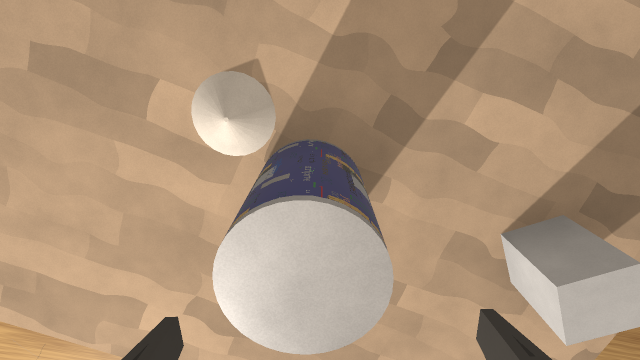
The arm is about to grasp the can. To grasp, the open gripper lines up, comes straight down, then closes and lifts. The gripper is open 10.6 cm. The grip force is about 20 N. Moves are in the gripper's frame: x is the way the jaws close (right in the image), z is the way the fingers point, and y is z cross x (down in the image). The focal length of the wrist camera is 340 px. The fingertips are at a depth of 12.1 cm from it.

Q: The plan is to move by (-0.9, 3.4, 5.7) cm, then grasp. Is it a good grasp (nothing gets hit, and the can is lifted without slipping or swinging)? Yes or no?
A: No
